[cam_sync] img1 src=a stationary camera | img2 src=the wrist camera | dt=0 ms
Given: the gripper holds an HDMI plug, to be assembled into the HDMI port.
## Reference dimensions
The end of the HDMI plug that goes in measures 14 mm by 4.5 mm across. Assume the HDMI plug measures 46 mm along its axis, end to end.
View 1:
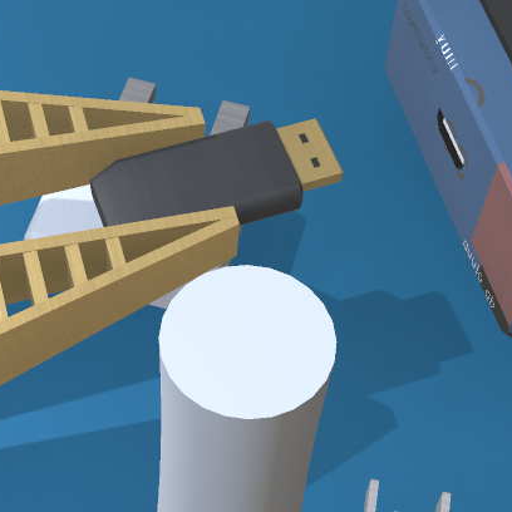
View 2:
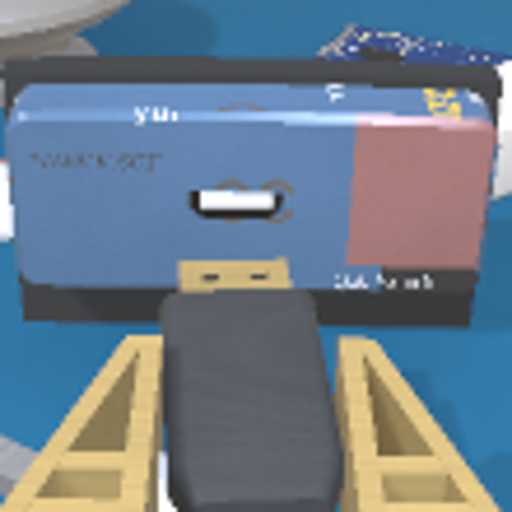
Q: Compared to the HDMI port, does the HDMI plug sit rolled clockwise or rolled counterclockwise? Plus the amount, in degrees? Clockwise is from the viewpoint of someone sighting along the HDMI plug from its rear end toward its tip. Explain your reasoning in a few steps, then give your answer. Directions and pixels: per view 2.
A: Across its tip, its midline runs from [179, 275] to [285, 272]
Matched to the HDMI port, that would run from [179, 275] to [285, 272]
So it's rolled about 0°
So: 0 deg

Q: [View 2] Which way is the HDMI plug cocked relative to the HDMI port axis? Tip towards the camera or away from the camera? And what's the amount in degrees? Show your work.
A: If it were straight, the HDMI plug would be seen about 32° from end-on
It's seen about 33° from end-on
Its rear end leans 33 - 32 = 1° away from the camera, so its tip points towards the camera
So: 1 deg towards

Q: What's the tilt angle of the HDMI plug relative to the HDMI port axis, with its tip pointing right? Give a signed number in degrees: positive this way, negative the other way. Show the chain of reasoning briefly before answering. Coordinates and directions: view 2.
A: Tip at [232, 273]
30 mm back along its center line: [249, 418]
If it were straight, that would be at [230, 416]
The difference has a component of 19.0 px right
At about 8.91 px/mm, that's 19.0 / 8.91 = 2.1 mm
Its rear end leans asin(2.1 / 30) = 4° that way, so its tip points left
So: -4

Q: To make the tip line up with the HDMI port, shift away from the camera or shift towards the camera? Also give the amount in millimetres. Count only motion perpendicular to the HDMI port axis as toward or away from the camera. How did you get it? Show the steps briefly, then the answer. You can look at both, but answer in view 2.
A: View 2: tip at [232, 273], HDMI port at [235, 205]
View 1: tip at [328, 152], HDMI port at [449, 141]
Let g be the gap along the axis, d the offset away from view 2's camera, and s the offset to the right in view 2
s ≈ -0.3 mm
In view 2 it looks 9.0 mm out along the axis: 0.48 g + 0.88 d = 9.0
In view 1 it looks 23.0 mm out along the axis: 0.93 g + 0.29 d - 0.21 s = 23.0
Solving: g = 25.9 mm, d = -3.9 mm
So: 3.9 mm away

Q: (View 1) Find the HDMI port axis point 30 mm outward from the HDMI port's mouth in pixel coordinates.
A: [307, 169]

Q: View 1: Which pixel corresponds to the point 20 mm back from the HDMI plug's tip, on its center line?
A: [232, 178]

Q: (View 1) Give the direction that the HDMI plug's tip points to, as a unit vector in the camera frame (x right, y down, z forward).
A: [0.94, -0.27, 0.19]

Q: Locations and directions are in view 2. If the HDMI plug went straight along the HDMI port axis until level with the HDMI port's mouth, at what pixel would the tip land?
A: [234, 182]

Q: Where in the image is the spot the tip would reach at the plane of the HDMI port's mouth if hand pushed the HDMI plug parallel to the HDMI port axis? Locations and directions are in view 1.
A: [452, 127]

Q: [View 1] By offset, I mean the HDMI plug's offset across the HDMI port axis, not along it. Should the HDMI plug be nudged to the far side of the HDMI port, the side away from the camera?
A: Yes

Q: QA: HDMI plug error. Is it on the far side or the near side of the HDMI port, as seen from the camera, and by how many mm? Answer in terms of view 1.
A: Near side, 3.0 mm
